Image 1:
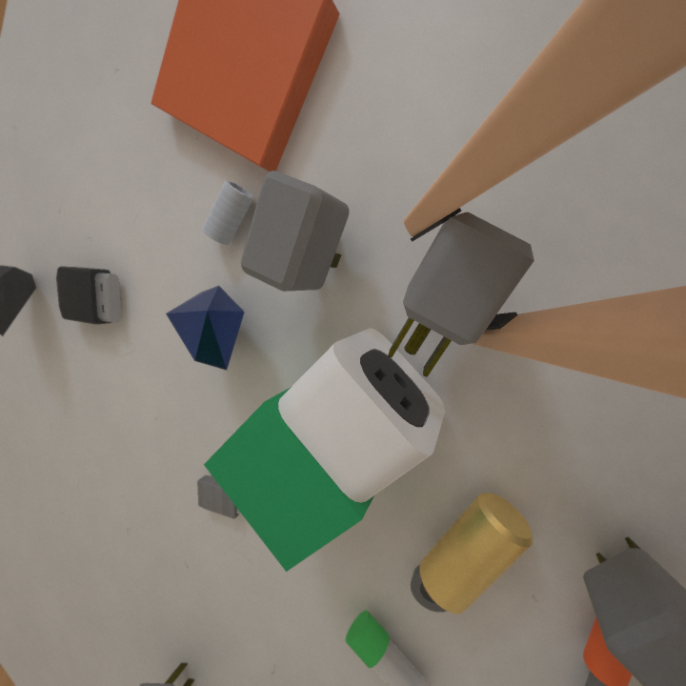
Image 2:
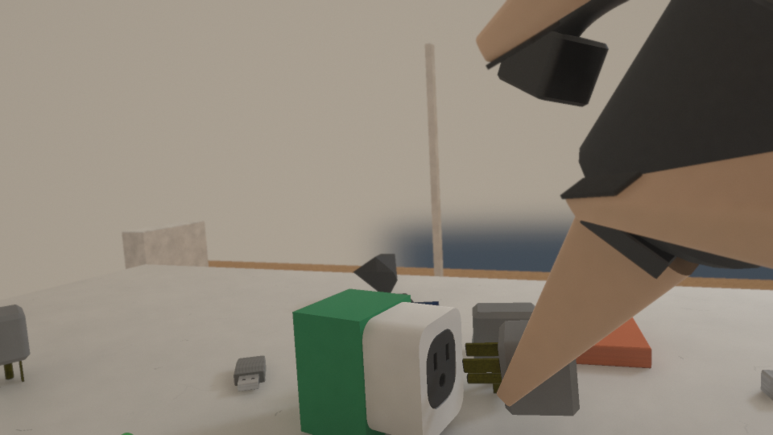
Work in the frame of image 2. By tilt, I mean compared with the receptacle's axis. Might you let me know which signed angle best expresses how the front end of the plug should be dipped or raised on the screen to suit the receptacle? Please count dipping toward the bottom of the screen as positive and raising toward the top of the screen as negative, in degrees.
-10°
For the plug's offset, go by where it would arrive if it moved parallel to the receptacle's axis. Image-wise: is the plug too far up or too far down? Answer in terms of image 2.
Too far up
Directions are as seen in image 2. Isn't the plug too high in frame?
Yes
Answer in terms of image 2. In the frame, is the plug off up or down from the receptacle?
up
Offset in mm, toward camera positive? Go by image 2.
-3.8 mm
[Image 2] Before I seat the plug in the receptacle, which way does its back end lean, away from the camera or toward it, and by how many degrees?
Away from the camera, by 13 degrees.
